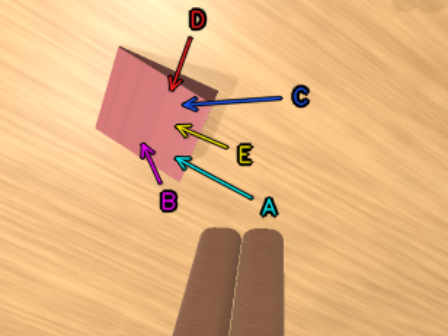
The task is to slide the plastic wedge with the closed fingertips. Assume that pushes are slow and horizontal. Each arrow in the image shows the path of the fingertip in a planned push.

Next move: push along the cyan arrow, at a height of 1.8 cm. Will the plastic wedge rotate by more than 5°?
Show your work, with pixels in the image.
The push goes from (251, 197) to (176, 158).
In the image, it goes mostly left.
The center of mass is at (165, 119). Projected to the push's height, it's at (162, 124).
The push's line passes below the center of mass.
Pushing left, below the center of mass, turns it clockwise.
Answer: Yes.
